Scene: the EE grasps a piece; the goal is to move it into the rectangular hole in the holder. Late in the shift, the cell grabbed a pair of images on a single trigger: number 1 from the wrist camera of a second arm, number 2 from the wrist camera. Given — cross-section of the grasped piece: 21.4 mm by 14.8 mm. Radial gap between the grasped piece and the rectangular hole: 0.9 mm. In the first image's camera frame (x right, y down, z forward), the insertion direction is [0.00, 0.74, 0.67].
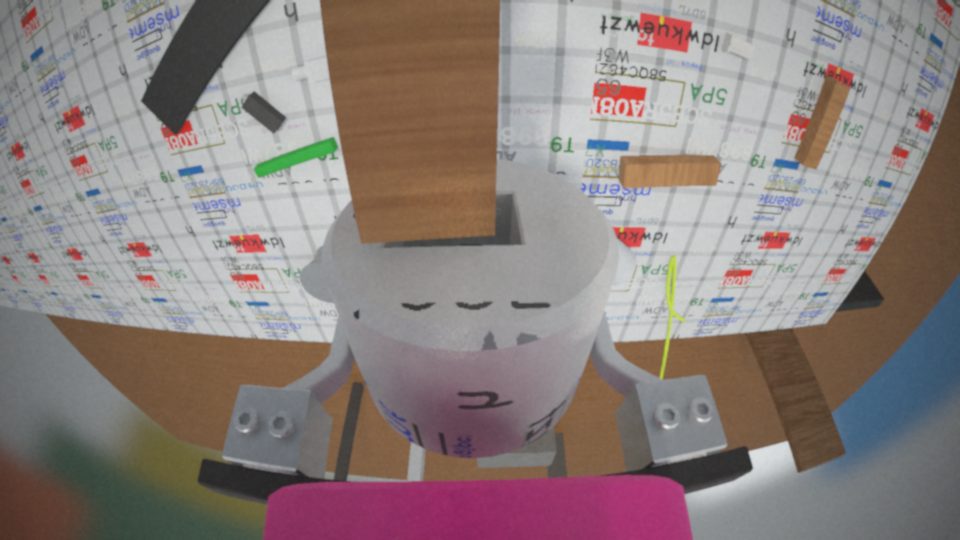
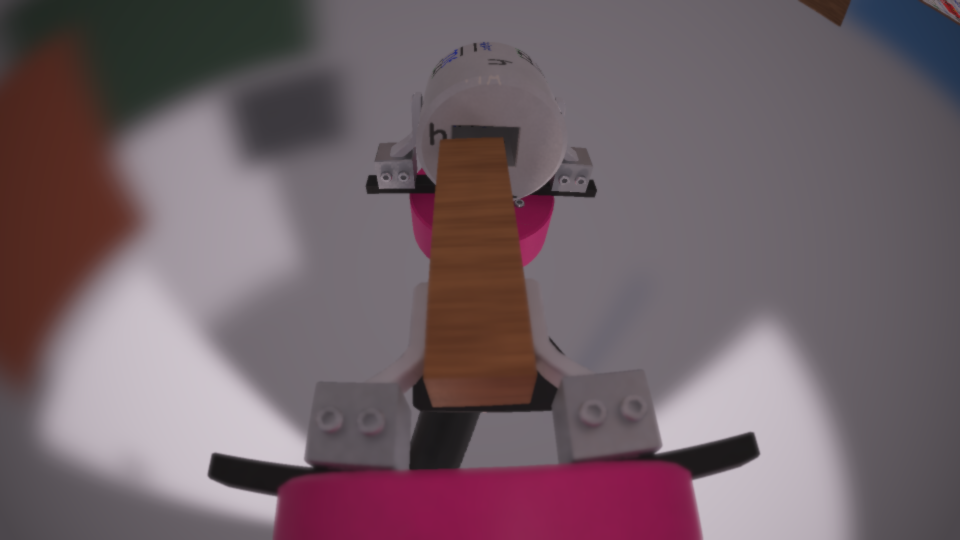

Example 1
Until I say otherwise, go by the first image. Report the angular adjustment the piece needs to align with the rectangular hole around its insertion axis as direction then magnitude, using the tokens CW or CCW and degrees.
CW 4
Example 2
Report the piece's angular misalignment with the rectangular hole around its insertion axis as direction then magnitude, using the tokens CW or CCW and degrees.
CCW 4
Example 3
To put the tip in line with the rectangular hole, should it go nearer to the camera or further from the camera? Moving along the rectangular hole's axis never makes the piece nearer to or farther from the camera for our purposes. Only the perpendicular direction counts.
Further
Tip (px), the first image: (427, 213)
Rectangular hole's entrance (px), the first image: (453, 216)
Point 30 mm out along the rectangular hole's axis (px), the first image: (447, 48)
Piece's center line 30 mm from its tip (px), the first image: (414, 36)
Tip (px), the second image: (472, 156)
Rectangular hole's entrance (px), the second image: (484, 147)
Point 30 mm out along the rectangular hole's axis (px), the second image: (488, 200)
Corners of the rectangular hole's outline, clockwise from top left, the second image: (451, 126), (519, 128), (514, 167), (451, 165)
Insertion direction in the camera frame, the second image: [-0.03, -0.76, 0.65]
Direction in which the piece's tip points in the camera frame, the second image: [-0.03, -0.75, 0.66]
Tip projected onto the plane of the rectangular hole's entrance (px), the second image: (472, 152)
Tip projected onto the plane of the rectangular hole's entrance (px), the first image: (428, 224)
